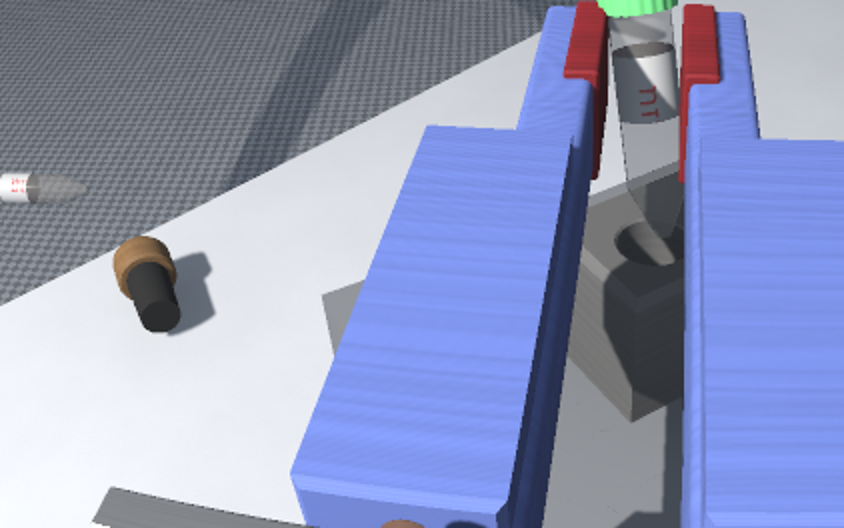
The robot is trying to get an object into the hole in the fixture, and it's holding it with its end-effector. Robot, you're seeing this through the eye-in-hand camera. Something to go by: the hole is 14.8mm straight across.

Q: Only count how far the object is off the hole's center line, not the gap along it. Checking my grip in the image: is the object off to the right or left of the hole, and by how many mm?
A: Right, 2 mm

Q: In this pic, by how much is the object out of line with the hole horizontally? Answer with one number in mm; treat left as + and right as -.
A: -2 mm

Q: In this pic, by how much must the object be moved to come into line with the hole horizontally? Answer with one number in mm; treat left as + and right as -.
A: +2 mm

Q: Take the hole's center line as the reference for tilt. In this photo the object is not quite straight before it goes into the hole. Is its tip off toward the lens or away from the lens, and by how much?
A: Toward the lens, 14.6°

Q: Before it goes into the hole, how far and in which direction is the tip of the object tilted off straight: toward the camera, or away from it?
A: 14.6° toward the camera

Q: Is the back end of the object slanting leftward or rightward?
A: It slants leftward.
